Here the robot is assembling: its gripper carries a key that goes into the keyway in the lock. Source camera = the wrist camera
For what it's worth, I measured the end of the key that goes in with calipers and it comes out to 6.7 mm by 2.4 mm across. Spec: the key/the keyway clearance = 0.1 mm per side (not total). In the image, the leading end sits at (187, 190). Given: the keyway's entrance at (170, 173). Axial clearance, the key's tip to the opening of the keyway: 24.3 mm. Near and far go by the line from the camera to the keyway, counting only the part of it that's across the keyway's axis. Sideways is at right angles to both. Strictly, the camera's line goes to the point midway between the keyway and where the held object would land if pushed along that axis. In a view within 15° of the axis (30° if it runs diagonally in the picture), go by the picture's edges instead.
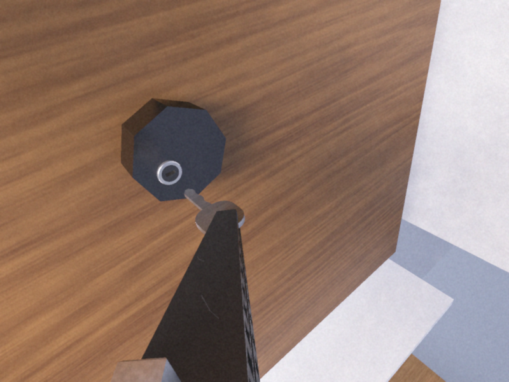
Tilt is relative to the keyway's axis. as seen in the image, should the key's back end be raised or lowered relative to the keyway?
it should be lowered.
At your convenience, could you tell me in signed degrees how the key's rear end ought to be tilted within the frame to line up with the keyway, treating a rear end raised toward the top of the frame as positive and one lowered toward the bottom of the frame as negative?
-2°
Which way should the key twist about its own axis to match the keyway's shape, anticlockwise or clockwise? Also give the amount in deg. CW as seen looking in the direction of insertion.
Hard to tell from this view: somewhere between 25 degrees clockwise and 3 degrees anticlockwise. A closer look or another angle would help.
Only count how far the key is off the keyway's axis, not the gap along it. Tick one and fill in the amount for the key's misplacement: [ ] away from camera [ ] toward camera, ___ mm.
Away from camera, 2.7 mm
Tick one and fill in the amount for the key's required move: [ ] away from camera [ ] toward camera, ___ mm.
Toward camera, 2.7 mm
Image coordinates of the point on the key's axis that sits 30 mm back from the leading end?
(212, 211)
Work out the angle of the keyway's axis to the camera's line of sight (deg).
31 degrees
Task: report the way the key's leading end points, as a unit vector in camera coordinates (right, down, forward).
[-0.63, -0.40, 0.66]
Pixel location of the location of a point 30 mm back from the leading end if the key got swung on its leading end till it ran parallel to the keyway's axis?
(209, 212)
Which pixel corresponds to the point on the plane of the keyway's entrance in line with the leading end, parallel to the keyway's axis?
(172, 176)
